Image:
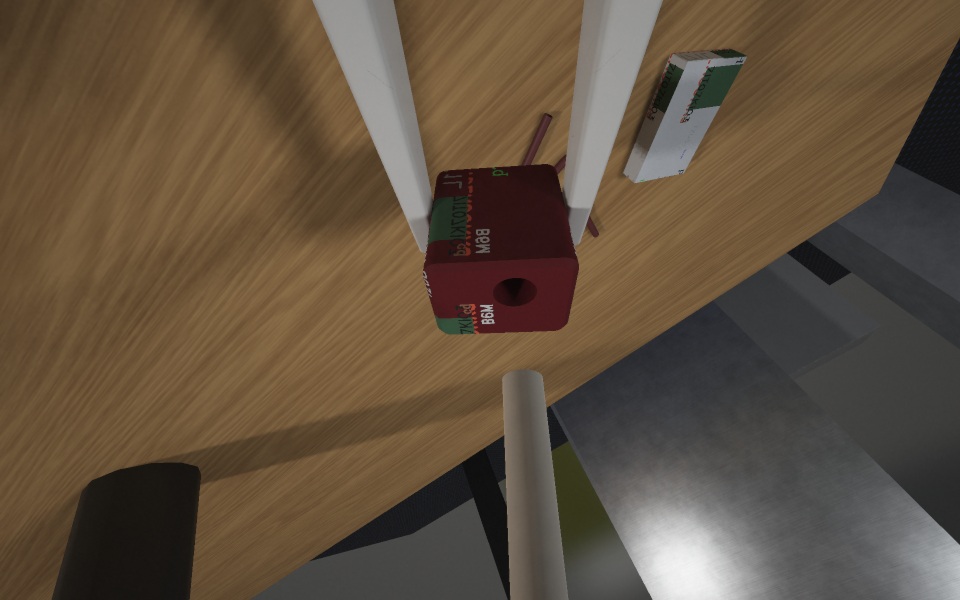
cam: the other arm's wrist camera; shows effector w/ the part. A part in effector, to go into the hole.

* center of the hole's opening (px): (514, 292)
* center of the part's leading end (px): (522, 378)
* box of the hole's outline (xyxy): [492, 277, 537, 306]
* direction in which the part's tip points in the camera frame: [0.01, -0.78, 0.63]
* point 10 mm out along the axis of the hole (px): (517, 324)
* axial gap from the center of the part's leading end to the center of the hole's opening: 0.0234 m
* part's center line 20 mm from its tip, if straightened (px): (529, 475)
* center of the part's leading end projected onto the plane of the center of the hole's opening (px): (516, 298)

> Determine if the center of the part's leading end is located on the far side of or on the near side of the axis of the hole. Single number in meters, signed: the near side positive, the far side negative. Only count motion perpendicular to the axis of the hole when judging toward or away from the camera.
-0.0023
